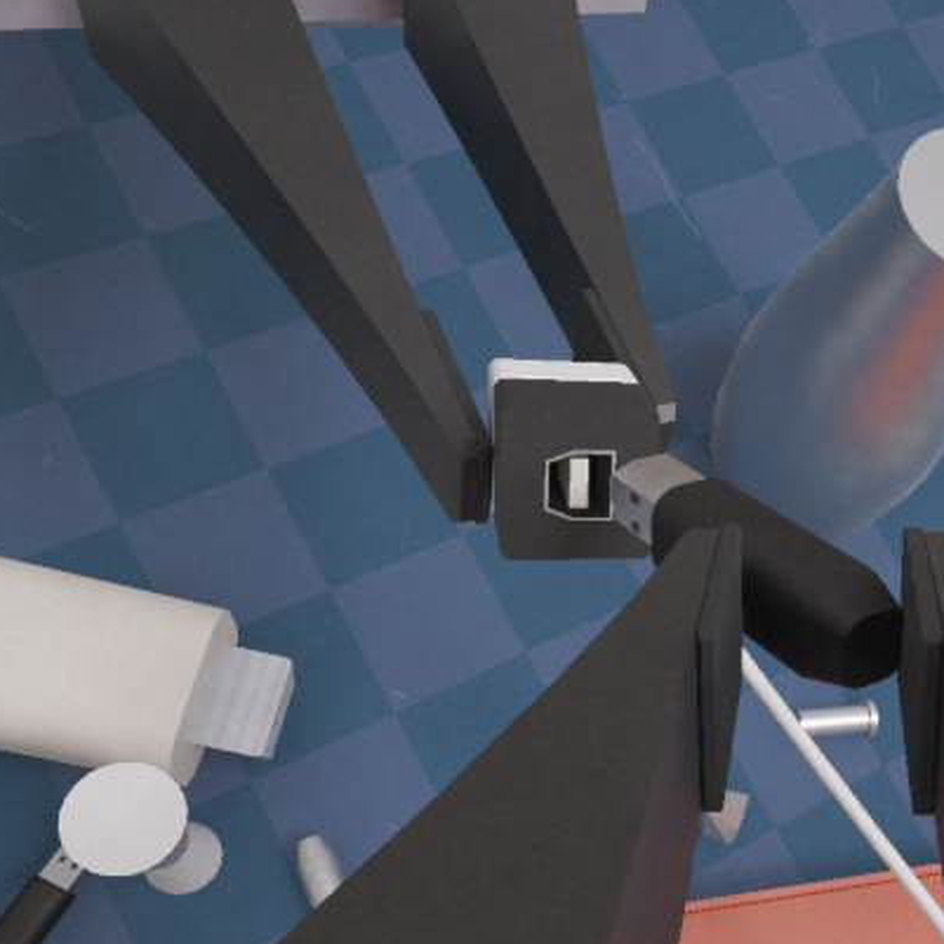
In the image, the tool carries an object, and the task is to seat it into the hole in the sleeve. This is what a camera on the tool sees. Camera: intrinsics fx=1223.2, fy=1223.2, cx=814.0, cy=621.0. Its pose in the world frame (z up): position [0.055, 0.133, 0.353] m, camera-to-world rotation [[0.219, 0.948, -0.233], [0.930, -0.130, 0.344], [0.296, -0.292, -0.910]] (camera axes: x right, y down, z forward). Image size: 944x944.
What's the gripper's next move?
Tilt the object's back end 17° left and 9° to the near side, pivoting on its tip. Twist it 6° clockwise, as seen from its back end. Shift the object 6.3 mm left. Then guide it straight in.
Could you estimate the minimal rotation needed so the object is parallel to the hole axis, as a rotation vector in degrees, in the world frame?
[14, -2, -13]
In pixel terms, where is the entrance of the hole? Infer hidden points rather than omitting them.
(579, 485)
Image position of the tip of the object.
(638, 489)
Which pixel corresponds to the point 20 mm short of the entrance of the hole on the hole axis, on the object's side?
(603, 546)
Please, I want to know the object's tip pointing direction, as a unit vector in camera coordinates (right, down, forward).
[-0.59, -0.41, 0.69]
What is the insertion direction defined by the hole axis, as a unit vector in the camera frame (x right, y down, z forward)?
[-0.29, -0.43, 0.85]
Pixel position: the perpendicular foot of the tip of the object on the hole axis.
(589, 511)
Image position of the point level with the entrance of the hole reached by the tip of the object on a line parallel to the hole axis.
(626, 465)
